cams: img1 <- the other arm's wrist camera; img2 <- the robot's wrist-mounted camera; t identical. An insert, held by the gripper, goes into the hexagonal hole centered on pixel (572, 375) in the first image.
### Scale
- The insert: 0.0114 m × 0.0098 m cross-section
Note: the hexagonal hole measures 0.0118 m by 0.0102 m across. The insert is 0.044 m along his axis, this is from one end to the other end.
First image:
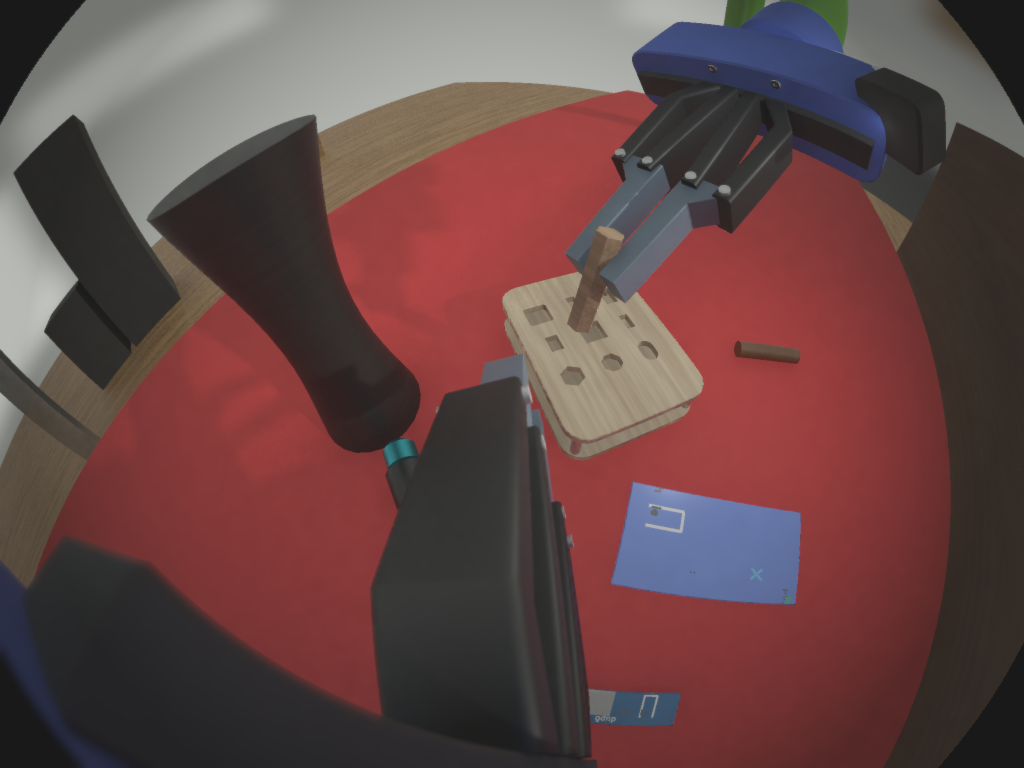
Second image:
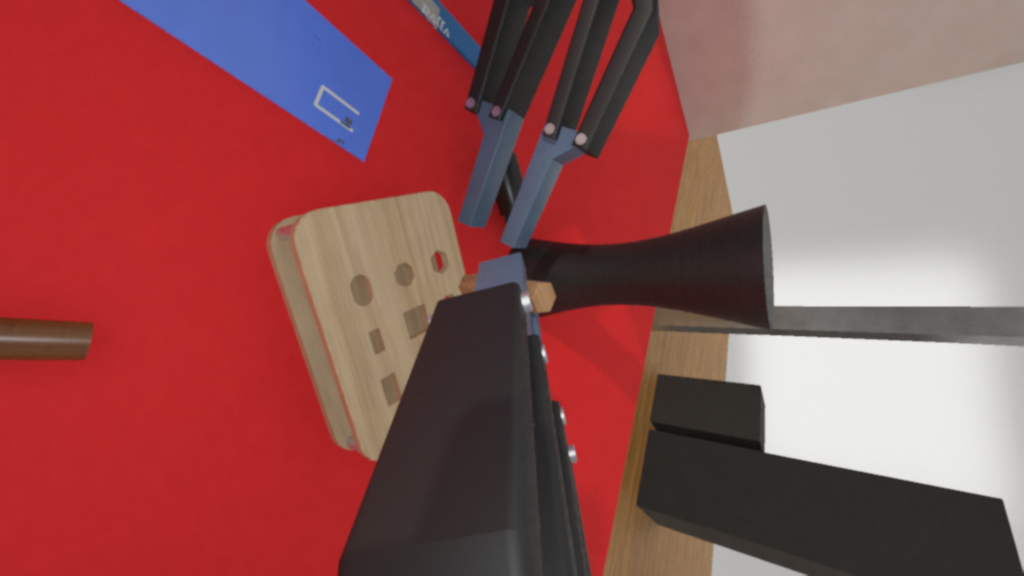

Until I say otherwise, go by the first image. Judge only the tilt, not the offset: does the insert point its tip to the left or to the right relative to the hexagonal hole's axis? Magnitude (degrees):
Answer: left, 10°

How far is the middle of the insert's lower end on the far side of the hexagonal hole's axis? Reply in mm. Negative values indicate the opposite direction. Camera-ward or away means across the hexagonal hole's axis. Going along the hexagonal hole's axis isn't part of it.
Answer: 12.0

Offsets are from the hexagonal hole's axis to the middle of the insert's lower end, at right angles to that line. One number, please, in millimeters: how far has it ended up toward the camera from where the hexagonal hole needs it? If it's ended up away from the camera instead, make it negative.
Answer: -12.0 mm

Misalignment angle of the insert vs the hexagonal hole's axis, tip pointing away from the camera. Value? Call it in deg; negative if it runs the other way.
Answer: -10

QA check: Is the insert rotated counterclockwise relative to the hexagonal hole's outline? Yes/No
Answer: Yes

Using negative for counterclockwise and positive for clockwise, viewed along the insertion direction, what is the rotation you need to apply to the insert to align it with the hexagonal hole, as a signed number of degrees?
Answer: +15°
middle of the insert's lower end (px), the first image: (579, 325)
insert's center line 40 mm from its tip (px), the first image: (607, 243)
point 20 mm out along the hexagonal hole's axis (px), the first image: (576, 347)
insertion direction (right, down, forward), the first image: [0.06, 0.56, 0.83]
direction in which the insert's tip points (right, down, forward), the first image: [-0.14, 0.65, 0.75]
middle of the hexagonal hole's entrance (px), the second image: (439, 261)
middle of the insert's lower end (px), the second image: (469, 285)
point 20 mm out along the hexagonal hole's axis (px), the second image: (471, 258)
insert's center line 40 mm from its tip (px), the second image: (535, 296)
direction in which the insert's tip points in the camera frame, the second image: [-0.64, -0.07, 0.76]
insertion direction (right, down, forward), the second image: [-0.79, 0.04, 0.61]
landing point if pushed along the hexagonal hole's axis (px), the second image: (435, 287)
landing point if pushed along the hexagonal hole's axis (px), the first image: (575, 355)

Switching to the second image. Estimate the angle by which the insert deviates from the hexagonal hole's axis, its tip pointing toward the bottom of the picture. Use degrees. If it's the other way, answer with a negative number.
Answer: -6

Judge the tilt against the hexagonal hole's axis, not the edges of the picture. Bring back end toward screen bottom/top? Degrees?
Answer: Toward screen top, 6°

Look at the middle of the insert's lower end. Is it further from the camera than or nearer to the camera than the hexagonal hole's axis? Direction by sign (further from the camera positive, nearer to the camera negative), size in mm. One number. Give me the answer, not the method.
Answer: -3.7

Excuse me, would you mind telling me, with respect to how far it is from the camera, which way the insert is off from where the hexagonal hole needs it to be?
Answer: Too near the camera
